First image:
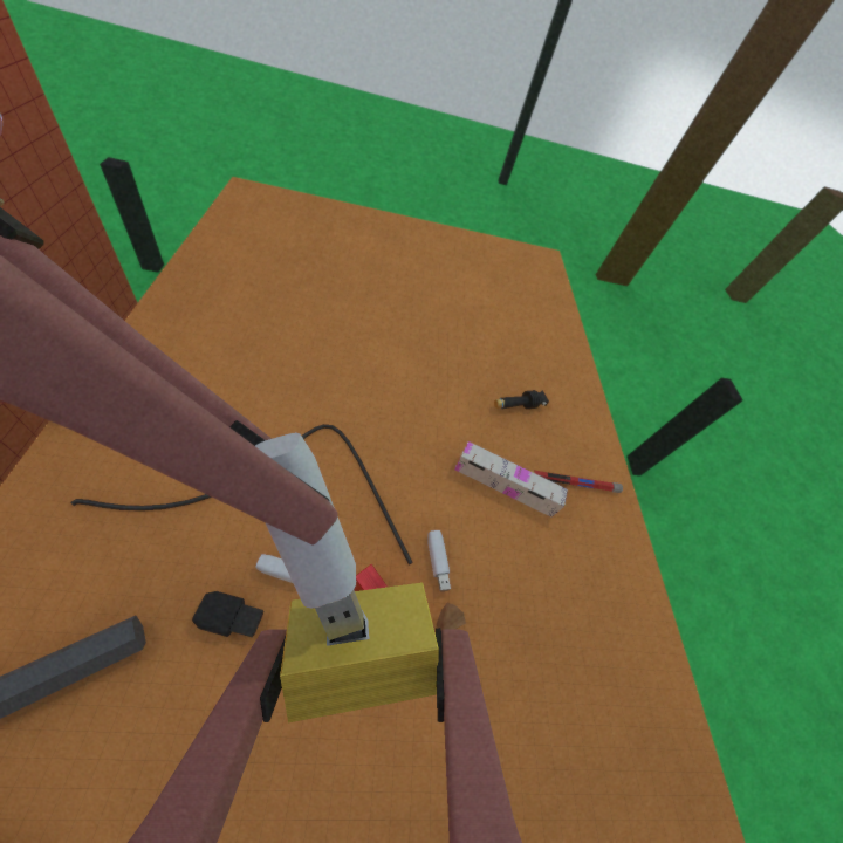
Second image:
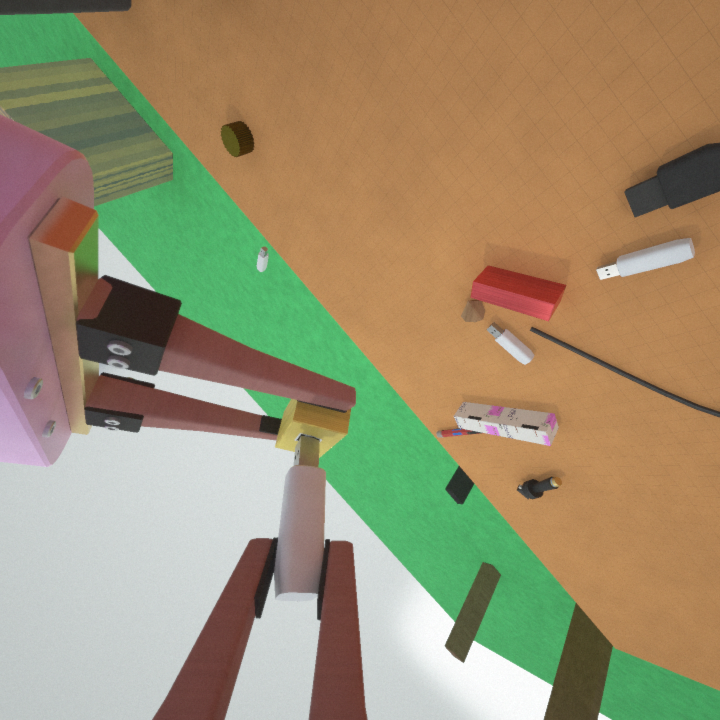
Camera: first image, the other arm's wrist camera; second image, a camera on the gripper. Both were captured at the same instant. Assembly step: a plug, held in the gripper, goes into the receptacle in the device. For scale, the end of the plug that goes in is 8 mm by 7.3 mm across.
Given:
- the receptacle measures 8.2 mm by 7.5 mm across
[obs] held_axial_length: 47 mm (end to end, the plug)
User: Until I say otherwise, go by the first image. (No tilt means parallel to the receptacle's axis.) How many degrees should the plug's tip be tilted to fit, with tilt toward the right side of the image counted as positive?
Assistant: -14.1°

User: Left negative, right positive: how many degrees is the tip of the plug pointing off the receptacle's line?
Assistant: 14.1°

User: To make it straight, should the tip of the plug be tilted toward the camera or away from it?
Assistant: The tip should be tilted 4.9° away from the camera.
